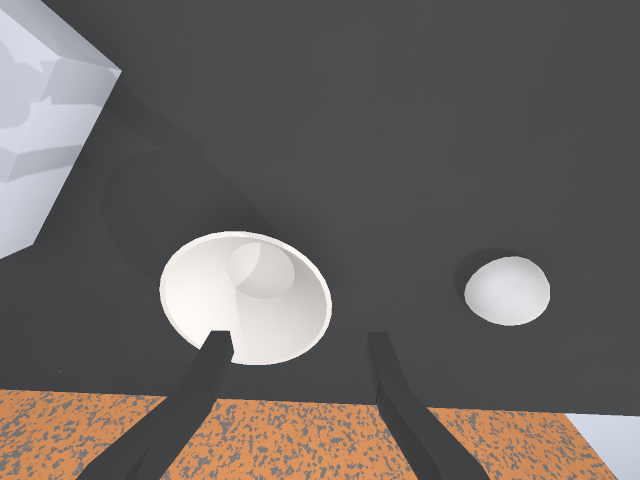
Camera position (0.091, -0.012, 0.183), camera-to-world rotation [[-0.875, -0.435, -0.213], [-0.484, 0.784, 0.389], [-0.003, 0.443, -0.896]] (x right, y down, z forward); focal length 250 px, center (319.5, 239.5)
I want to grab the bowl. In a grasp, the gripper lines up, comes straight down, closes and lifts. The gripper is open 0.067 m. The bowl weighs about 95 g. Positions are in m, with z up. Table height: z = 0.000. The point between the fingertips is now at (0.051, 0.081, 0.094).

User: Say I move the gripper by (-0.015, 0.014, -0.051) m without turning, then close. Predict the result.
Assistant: It swings in the fingers, since they grip too far from its center of mass.

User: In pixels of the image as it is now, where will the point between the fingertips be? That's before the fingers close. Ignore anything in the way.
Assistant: (315, 304)

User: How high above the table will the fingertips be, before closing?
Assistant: 0.043 m
